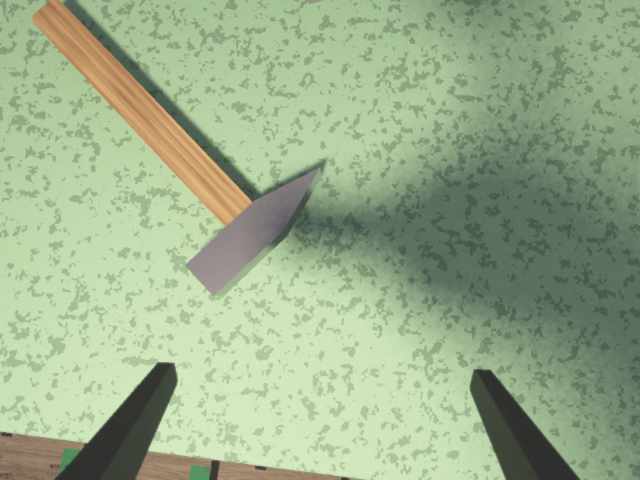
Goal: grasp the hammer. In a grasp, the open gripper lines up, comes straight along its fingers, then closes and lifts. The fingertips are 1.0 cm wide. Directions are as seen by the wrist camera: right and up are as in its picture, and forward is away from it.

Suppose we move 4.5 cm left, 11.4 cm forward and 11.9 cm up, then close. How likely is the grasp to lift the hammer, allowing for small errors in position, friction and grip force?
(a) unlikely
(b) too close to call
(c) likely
a

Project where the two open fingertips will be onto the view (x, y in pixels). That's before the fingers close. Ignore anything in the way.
[176, 125] and [328, 127]

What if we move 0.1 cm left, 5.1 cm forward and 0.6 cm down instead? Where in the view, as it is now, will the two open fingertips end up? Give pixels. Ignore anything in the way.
[217, 345] and [424, 349]

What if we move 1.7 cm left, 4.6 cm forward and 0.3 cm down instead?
[179, 341] and [393, 346]

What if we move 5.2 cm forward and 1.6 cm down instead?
[219, 365] and [425, 370]

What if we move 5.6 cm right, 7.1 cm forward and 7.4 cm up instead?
[334, 184] and [521, 187]
